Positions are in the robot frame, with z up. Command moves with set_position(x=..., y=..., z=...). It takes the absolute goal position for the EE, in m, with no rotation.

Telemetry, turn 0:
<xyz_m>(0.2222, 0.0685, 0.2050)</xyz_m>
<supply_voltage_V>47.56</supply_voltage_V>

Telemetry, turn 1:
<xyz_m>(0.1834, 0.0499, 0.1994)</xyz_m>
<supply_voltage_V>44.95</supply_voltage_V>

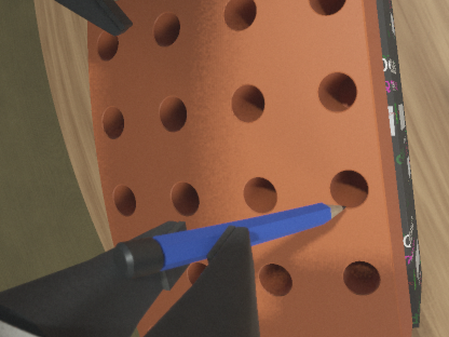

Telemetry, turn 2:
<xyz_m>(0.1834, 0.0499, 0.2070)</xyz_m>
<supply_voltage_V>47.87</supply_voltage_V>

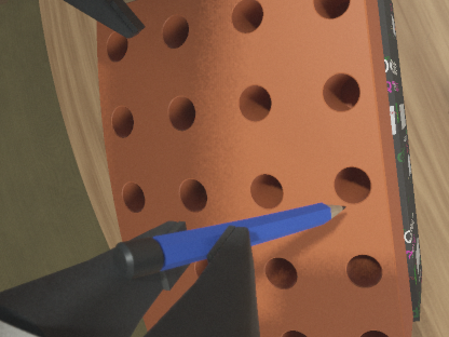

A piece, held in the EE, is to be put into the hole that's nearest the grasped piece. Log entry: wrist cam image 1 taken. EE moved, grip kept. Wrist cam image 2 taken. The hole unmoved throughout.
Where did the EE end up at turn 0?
(0.2222, 0.0685, 0.2050)

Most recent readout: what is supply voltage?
47.87 V

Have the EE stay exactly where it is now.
set_position(x=0.1834, y=0.0499, z=0.2070)
